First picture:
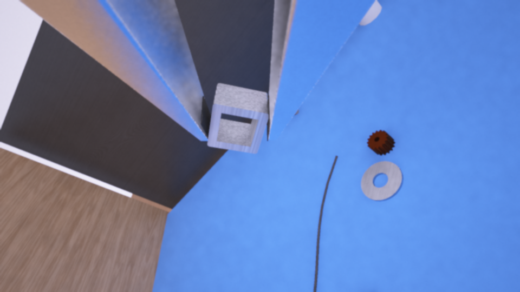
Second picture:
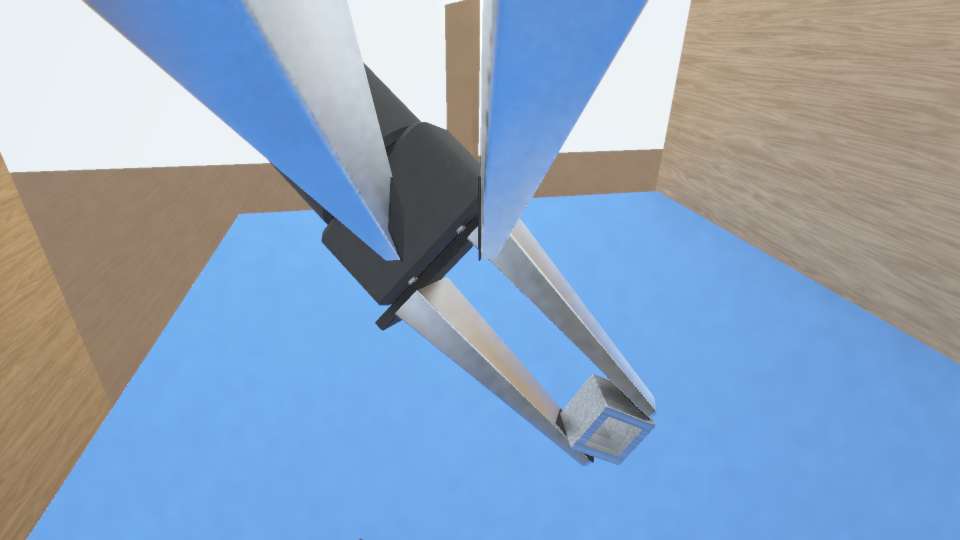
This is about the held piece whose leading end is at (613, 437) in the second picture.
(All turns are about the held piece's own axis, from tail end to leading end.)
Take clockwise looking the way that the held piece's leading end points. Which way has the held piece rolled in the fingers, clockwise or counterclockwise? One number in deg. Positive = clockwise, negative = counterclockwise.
+14

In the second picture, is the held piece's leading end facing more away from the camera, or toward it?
Toward

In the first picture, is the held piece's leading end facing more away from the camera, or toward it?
Away

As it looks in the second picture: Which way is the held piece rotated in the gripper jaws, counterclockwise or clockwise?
Counterclockwise

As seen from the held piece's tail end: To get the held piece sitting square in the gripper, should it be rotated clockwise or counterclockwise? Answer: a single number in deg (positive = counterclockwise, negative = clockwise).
+14
